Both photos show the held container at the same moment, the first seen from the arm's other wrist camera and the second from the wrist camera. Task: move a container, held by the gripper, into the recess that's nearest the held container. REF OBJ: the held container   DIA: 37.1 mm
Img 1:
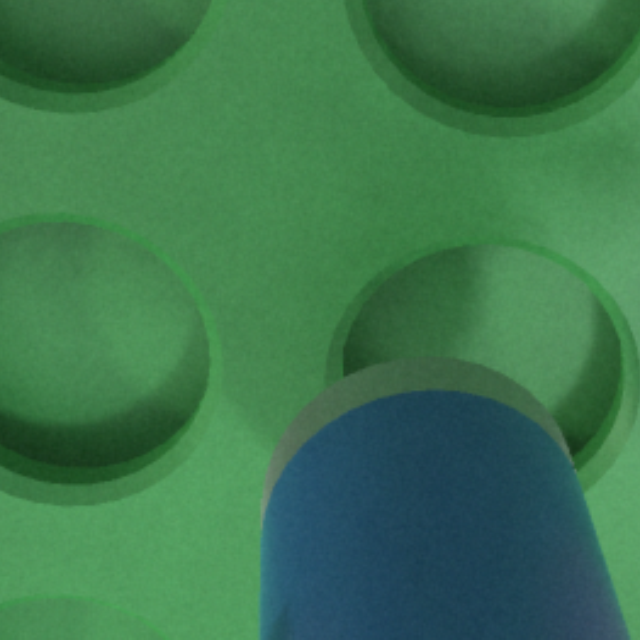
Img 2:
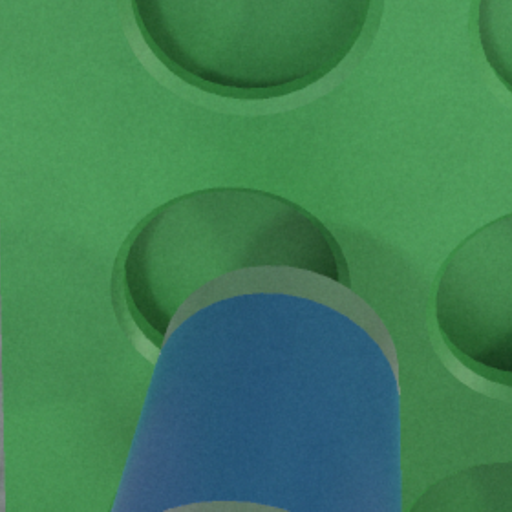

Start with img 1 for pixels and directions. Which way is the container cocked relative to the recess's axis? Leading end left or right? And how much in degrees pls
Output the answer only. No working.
Left, 6 deg
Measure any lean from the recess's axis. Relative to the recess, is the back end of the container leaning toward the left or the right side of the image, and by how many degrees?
Toward the right side, 6 degrees
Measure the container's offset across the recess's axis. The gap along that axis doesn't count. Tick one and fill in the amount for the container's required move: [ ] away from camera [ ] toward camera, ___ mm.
Toward camera, 2.2 mm
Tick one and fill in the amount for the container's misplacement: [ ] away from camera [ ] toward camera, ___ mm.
Away from camera, 2.2 mm
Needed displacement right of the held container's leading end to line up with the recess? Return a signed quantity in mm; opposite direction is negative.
+8.1
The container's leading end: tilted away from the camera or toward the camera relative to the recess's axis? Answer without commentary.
Toward
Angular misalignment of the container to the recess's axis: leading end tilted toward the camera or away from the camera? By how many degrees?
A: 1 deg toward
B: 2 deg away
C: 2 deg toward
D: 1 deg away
C
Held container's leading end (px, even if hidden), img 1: [418, 487]
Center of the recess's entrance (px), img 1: [482, 385]
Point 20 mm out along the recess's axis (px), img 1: [485, 465]
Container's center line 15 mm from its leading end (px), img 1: [430, 567]
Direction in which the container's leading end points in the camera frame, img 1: [-0.11, -0.26, 0.96]
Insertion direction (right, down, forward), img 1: [0.00, -0.23, 0.97]
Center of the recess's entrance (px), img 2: [230, 291]
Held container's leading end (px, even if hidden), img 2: [279, 360]
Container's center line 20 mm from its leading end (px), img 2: [267, 448]
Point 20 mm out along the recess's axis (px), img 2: [228, 366]
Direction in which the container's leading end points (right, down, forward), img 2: [0.12, -0.34, 0.93]
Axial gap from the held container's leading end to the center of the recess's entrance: 21.3 mm
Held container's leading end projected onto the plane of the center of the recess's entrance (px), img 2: [277, 281]
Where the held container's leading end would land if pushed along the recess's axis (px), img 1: [421, 400]
